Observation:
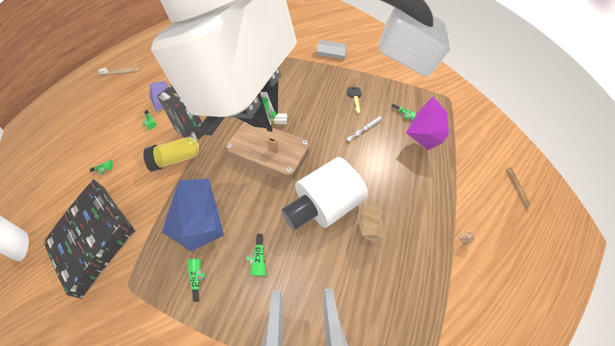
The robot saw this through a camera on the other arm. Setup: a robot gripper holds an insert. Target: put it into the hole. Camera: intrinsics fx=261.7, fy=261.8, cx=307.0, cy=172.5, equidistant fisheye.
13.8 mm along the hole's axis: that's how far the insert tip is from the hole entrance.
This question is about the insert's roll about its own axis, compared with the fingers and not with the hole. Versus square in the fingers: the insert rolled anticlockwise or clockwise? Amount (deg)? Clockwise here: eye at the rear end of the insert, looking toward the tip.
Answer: Unclear from this view: probably between 18.0 degrees clockwise and 31.0 degrees anticlockwise. I'd look again from closer, or from another side.
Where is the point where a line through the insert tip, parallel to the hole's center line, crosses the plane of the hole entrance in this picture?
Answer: (271, 139)
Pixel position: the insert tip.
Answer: (270, 131)
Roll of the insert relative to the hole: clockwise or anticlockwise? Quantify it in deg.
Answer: Can't tell exactly from this view: probably between 22.0 degrees clockwise and 27.0 degrees anticlockwise. I'd look again from closer, or from another side.
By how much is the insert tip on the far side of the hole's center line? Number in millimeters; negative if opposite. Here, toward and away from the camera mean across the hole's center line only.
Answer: 0.2
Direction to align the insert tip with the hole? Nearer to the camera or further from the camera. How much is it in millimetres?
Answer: Nearer, 0.2 mm
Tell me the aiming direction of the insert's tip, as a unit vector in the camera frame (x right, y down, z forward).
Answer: [0.10, 0.53, 0.84]
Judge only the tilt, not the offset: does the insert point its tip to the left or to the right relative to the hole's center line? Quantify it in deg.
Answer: Hard to tell from this view: probably between 25.0 degrees left and 34.0 degrees right. A closer look or another angle would help.
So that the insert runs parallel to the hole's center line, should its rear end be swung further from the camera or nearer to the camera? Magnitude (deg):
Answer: Hard to tell from this view: probably between 49.0 degrees nearer and 11.0 degrees further. I'd look again from closer, or from another side.
